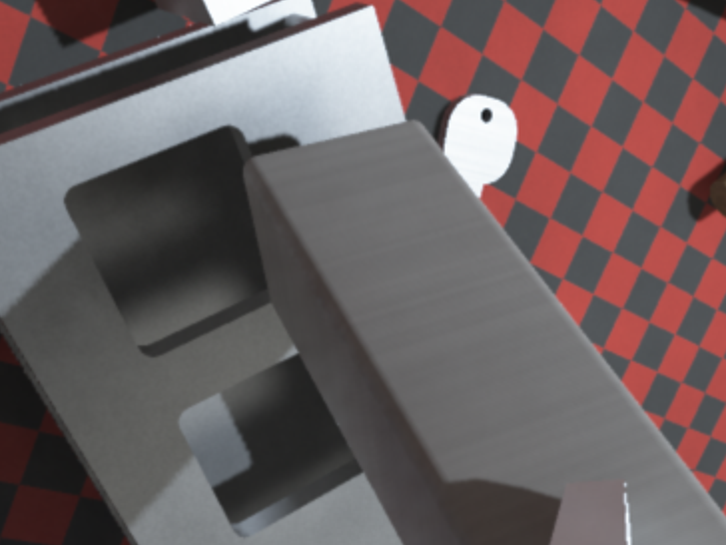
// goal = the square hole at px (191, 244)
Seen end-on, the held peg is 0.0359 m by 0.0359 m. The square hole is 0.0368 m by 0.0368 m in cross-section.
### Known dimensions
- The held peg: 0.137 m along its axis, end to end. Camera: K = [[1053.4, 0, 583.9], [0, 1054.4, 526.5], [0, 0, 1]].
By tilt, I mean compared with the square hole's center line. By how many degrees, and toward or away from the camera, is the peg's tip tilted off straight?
8 degrees, toward the camera.
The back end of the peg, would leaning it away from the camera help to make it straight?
No
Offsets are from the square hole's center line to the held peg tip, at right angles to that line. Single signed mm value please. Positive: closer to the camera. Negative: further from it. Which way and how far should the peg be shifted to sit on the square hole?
16.8
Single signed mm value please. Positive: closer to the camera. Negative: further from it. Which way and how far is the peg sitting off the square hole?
-16.8
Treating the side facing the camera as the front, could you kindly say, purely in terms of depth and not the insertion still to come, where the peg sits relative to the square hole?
Behind it
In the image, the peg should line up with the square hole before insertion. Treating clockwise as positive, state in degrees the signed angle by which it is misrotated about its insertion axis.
+5°
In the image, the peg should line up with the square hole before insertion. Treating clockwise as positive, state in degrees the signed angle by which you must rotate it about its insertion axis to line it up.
-5°
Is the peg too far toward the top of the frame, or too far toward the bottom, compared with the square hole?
Too far toward the top
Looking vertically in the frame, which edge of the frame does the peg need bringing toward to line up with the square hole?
The bottom edge
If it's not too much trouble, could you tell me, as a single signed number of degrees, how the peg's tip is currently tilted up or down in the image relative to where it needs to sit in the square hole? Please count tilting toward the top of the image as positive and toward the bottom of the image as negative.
+18°
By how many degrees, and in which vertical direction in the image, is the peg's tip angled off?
18° up
